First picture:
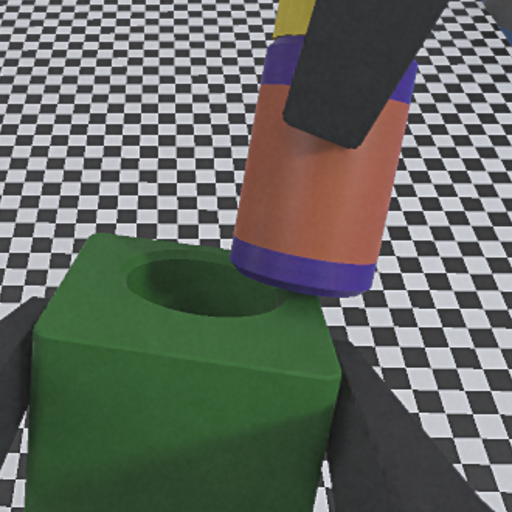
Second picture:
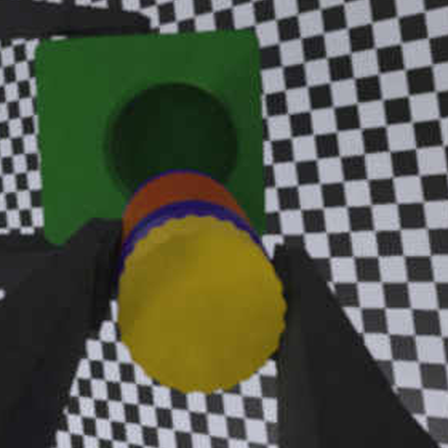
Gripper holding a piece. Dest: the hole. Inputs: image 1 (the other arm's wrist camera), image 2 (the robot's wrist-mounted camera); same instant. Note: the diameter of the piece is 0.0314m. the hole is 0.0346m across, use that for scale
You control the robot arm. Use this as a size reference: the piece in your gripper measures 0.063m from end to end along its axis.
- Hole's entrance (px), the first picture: [202, 279]
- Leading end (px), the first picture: [297, 279]
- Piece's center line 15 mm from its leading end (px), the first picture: [310, 214]
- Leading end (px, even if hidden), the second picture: [181, 226]
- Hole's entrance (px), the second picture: [172, 147]
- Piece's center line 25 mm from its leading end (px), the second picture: [187, 253]
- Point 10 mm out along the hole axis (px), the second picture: [167, 151]
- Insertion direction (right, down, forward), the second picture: [0.14, -0.07, 0.99]
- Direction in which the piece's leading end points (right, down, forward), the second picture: [-0.03, -0.10, 0.99]
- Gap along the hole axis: 2 mm
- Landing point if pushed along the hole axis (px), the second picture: [182, 224]
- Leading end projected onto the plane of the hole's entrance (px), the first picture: [295, 289]

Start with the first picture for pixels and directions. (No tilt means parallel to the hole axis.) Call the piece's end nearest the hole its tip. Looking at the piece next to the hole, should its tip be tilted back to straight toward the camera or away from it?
Its tip should be tilted back away from the camera.

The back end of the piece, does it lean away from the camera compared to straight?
Yes

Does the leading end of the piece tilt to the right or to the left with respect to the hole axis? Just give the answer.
Left

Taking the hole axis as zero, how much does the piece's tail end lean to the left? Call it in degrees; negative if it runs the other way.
-1.5

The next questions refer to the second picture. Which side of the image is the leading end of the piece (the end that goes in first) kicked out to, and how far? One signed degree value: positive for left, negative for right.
9.7°

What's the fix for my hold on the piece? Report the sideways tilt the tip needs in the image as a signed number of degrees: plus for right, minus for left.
9.7°

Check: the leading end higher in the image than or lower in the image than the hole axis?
Lower

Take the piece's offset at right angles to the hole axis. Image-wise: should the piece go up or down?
Up
